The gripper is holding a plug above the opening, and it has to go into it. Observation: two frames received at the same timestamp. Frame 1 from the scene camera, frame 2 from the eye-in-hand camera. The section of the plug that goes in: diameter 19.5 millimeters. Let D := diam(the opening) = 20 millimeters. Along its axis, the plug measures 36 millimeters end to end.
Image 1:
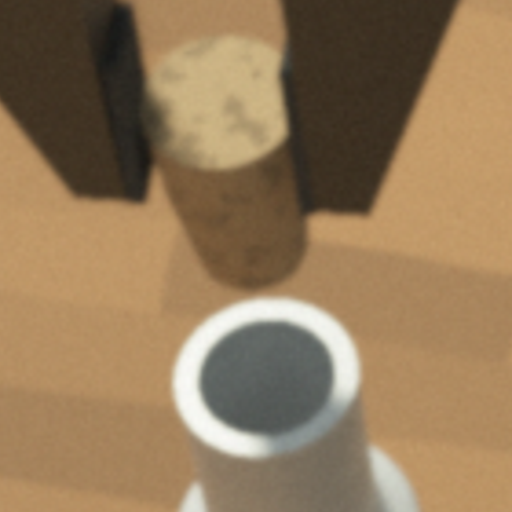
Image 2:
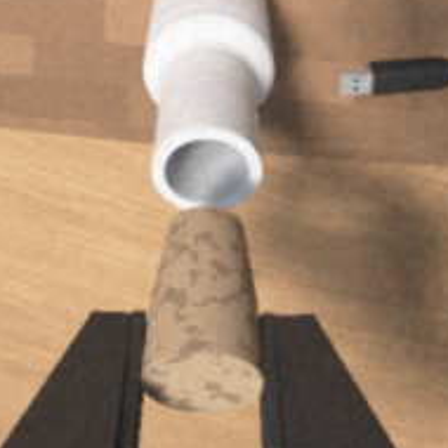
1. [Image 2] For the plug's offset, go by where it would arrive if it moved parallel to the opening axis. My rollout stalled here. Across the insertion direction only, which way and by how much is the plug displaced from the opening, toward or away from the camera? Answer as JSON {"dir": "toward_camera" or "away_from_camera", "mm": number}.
{"dir": "toward_camera", "mm": 5.4}
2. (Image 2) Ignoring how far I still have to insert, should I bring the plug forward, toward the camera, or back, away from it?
I should bring it back.
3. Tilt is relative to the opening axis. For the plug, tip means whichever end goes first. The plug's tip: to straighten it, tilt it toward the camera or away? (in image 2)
Away, by 3°.
